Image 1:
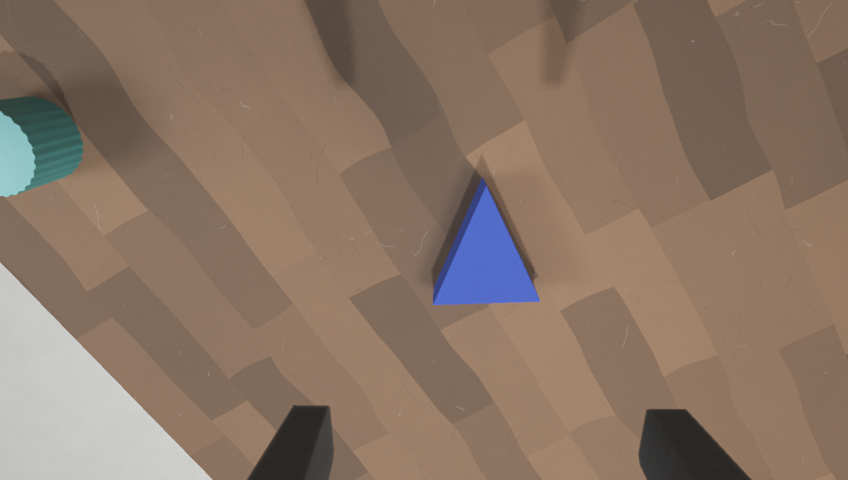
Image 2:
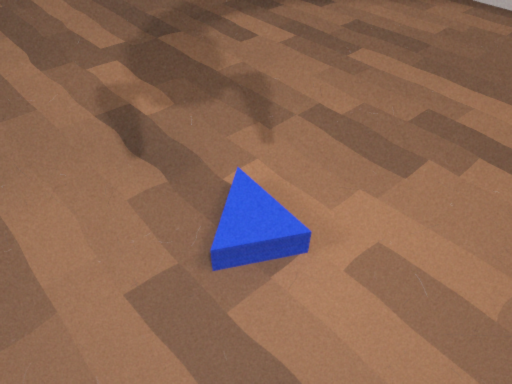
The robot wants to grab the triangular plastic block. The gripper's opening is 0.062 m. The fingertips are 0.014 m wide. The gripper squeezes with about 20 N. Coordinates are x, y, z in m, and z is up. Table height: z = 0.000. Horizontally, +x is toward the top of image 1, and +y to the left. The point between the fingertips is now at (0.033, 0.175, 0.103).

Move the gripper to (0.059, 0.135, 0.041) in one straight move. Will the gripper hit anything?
No

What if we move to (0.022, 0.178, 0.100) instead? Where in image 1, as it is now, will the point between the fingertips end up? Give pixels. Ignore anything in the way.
(468, 461)

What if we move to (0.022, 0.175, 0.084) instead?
(476, 411)
